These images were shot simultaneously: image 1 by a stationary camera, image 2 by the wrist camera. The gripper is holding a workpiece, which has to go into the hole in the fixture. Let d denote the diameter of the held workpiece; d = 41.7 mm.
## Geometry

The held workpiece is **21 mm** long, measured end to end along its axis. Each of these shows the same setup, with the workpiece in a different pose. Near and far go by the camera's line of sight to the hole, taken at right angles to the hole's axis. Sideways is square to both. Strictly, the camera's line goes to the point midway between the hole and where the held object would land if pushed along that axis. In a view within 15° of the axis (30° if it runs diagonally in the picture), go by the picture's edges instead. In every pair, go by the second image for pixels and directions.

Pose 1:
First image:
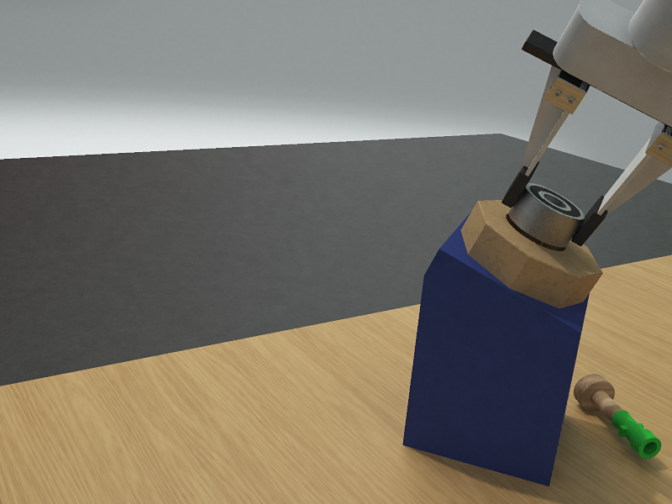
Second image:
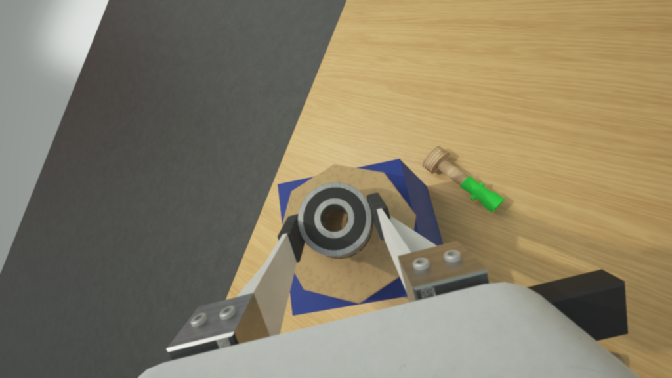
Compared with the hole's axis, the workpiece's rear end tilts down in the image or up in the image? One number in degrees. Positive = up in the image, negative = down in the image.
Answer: 0
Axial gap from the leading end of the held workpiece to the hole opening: 2.6 mm

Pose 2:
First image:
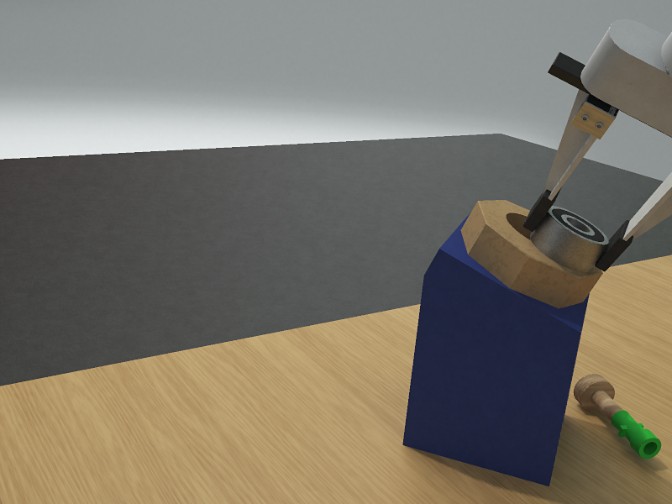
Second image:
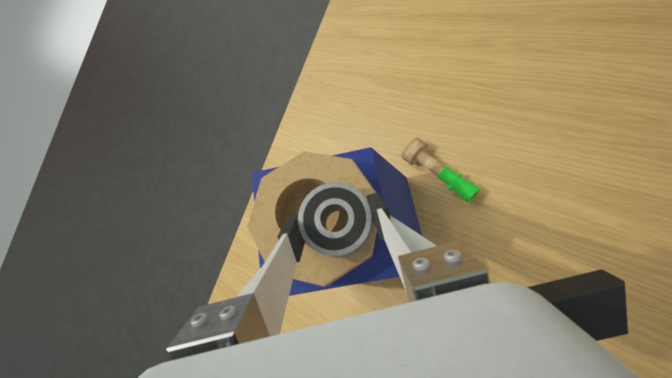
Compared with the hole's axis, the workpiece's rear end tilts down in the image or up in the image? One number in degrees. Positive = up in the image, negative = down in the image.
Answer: 0
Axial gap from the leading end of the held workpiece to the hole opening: 0.2 mm

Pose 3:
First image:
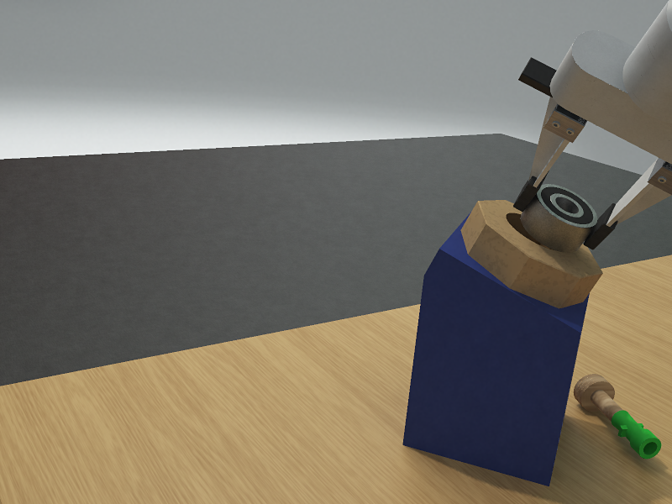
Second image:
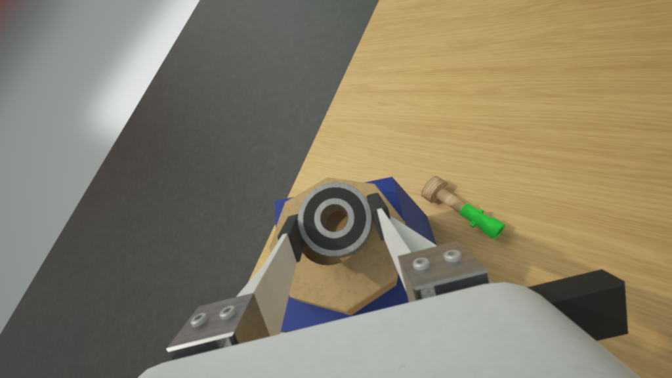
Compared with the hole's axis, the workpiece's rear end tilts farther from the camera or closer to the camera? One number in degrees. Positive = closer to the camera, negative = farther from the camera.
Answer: 12
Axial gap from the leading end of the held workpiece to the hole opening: 5.0 mm

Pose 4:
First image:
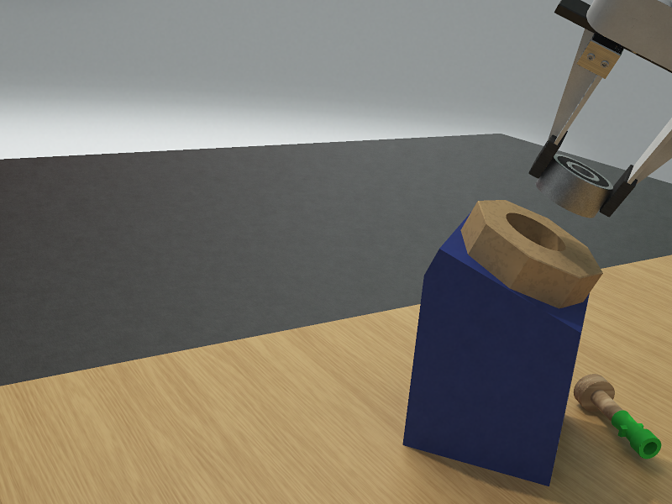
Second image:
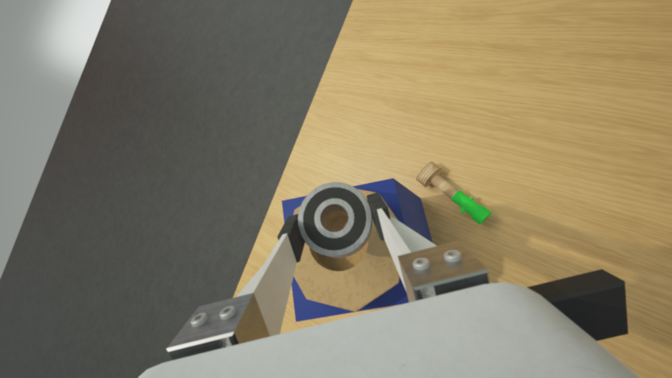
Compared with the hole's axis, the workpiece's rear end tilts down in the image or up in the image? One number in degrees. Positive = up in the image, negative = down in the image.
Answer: 0
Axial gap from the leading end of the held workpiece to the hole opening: 25.5 mm
